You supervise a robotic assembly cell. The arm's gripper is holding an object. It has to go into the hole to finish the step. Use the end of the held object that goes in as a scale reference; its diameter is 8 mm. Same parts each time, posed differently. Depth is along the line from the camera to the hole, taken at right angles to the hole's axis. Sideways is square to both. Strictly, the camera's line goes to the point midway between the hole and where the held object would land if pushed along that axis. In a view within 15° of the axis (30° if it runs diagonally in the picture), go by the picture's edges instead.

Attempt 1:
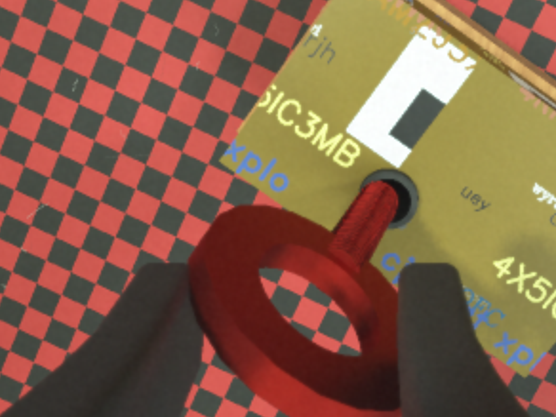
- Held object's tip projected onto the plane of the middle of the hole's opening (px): (378, 198)

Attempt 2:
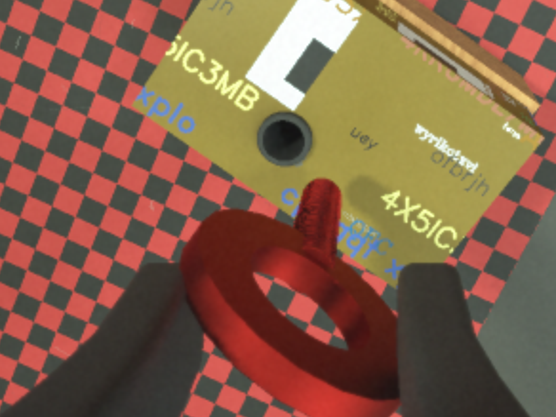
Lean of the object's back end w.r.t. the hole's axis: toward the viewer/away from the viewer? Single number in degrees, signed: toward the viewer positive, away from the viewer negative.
4
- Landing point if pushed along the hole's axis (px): (331, 170)

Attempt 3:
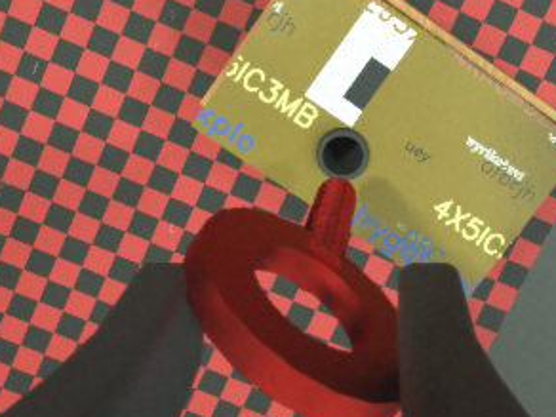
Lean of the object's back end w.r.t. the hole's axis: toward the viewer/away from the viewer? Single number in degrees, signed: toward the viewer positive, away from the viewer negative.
0
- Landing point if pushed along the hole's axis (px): (337, 163)

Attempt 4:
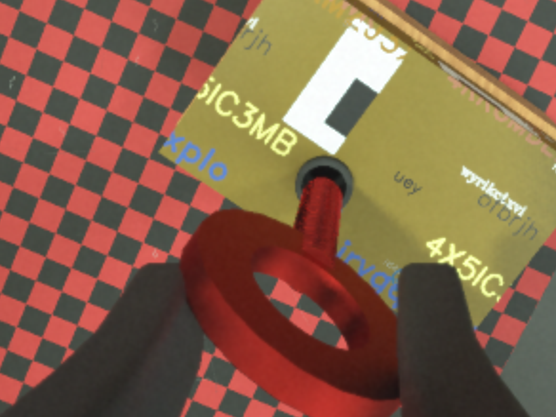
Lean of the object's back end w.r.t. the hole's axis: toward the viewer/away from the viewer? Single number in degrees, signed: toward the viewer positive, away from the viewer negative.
0
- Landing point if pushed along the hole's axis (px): (323, 187)

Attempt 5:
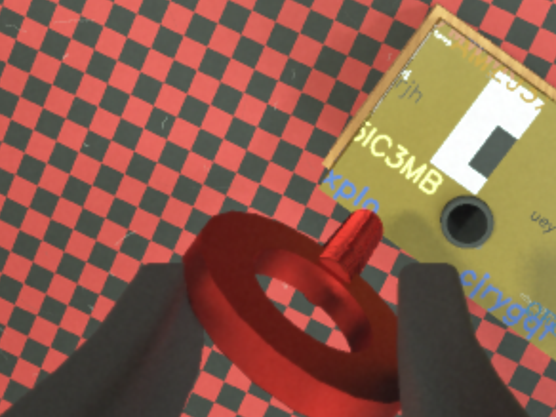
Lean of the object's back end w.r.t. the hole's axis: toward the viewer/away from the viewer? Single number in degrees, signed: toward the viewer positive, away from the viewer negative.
4
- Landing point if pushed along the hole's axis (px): (373, 196)

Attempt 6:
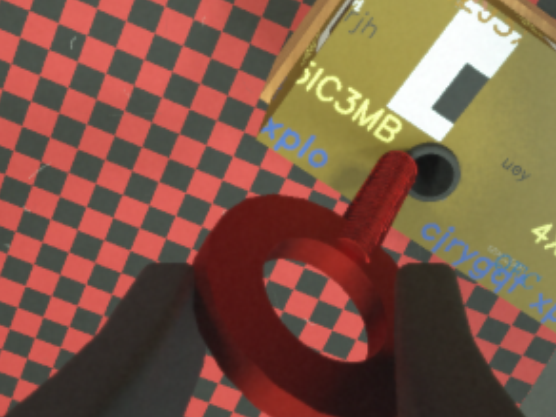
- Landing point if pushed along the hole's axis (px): (397, 165)

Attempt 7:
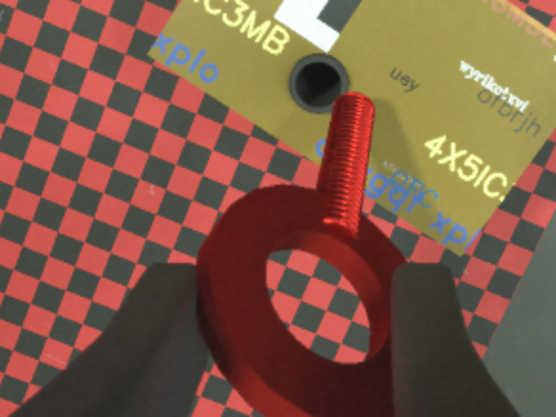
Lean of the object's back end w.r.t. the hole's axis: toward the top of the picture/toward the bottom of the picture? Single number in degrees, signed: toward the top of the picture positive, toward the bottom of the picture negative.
-23
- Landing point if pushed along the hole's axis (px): (355, 98)

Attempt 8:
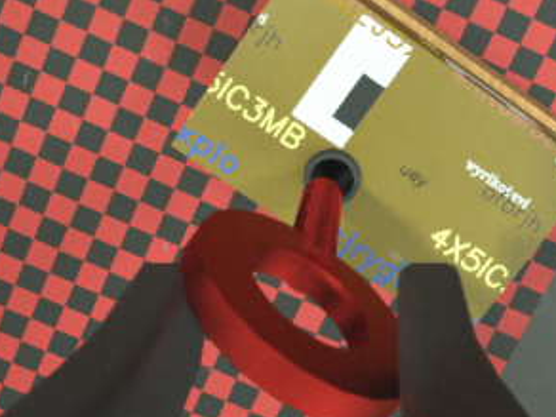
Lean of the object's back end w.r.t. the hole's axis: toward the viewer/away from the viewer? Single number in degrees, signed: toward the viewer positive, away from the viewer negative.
0
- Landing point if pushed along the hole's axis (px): (325, 181)
